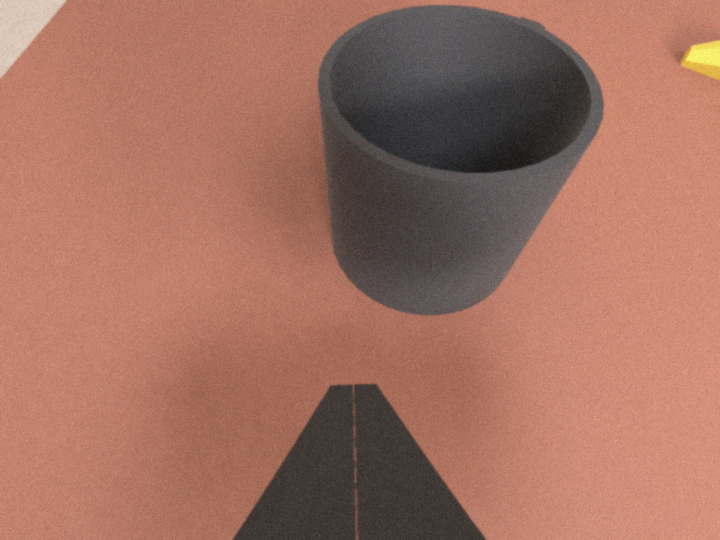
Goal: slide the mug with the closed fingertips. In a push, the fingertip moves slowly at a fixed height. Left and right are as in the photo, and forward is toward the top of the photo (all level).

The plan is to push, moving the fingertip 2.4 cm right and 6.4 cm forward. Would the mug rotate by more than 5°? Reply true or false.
false

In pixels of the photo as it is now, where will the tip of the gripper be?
(425, 213)
